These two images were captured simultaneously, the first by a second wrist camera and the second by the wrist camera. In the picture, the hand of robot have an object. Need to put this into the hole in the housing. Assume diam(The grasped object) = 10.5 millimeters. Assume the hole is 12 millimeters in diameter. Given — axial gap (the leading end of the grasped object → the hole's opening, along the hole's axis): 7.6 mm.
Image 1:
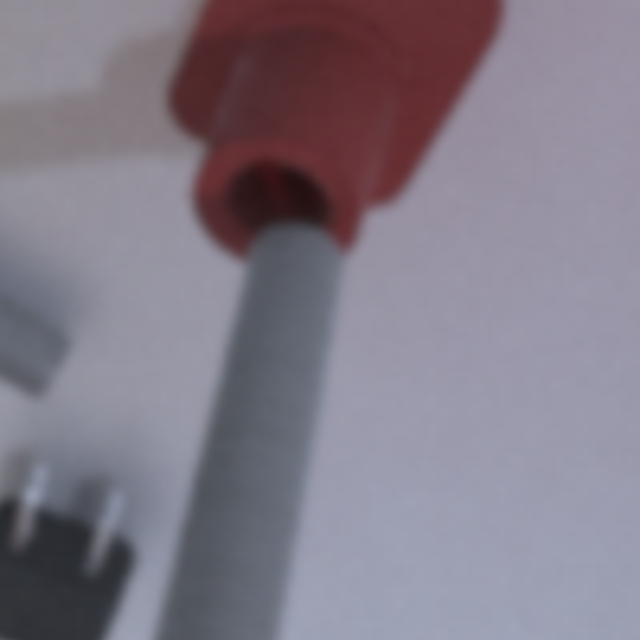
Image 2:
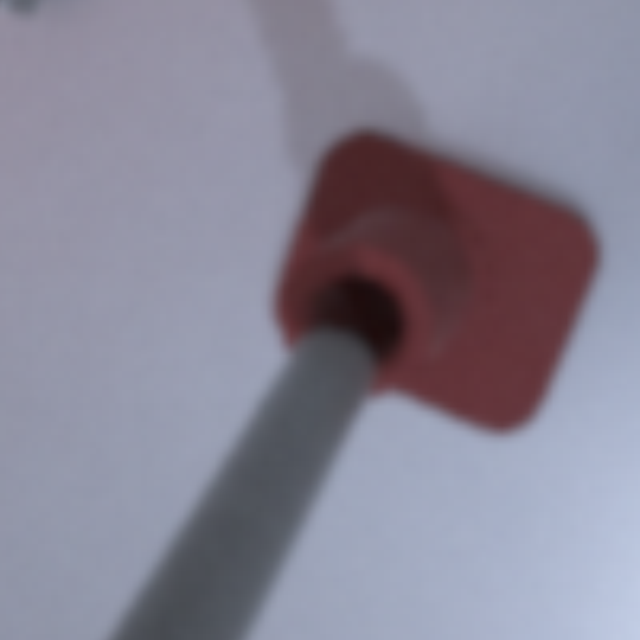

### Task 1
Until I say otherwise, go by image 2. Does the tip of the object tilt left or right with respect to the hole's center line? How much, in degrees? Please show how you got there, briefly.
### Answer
Tip at [330, 373]
50 mm back along its center line: [214, 579]
If it were straight, that would be at [163, 534]
The difference has a component of 51.1 px right
At about 10.53 px/mm, that's 51.1 / 10.53 = 4.9 mm
Its back end leans asin(4.9 / 50) = 6° that way, so its tip points left
Answer: 6 degrees left

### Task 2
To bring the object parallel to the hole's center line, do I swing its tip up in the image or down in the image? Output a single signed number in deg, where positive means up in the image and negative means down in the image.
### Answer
-4

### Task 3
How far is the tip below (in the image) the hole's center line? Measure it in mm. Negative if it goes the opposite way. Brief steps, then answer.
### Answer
Tip at [330, 373], hole at [354, 323]
Gap along the axis ≈ 7.6 mm
Pushed straight in, it lands at [348, 354]
Its miss has a component of 31.8 px down in the image
Scale that way ≈ 7.97 px/mm
Offset = 31.8 / 7.97 = 4.0 mm
Answer: 4.0
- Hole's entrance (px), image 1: [275, 209]
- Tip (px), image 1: [296, 265]
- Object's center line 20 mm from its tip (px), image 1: [270, 389]
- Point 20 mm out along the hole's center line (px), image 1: [233, 335]
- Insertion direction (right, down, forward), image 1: [0.25, -0.70, 0.67]
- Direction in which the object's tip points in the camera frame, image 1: [0.17, -0.64, 0.75]
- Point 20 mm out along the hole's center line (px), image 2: [302, 372]
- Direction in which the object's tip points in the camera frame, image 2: [0.31, -0.25, 0.91]
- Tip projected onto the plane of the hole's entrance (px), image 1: [310, 220]

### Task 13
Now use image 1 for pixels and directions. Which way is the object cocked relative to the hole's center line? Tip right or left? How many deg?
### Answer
3 degrees left
